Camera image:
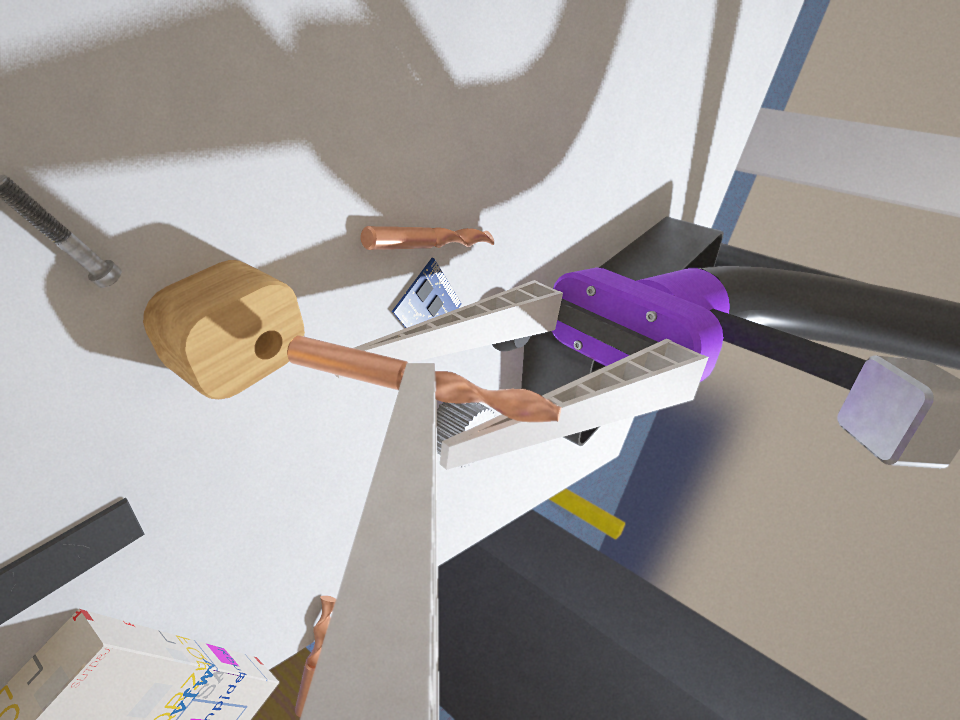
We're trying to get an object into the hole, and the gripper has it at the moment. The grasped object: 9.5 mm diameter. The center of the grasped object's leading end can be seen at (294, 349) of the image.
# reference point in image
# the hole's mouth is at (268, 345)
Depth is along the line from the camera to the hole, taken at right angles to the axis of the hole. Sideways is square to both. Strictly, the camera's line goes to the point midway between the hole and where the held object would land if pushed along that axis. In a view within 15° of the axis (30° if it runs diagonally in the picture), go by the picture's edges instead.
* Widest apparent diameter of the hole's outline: 32 px
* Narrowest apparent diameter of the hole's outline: 25 px
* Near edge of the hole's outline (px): (257, 338)
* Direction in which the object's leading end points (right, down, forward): [-0.95, -0.22, 0.23]
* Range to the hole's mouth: 19.4 cm
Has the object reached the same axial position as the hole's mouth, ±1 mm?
No
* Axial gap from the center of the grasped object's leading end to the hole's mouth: 10.2 mm
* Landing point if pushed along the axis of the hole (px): (275, 337)
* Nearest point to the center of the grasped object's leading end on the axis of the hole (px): (287, 356)
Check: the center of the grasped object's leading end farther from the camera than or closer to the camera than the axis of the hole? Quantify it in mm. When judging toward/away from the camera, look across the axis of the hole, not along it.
Farther, 0.4 mm
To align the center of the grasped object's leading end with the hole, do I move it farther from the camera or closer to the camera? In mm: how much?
Closer, 0.4 mm
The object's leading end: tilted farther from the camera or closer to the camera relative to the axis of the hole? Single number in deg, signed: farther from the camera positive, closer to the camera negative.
-13.6
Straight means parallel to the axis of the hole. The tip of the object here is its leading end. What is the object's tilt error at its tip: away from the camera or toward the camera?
The tip is off by 13.6° toward the camera.
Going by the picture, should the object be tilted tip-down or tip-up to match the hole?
tip-up
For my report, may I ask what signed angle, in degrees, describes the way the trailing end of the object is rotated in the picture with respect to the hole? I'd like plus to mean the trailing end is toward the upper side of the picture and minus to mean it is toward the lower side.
+15.8°
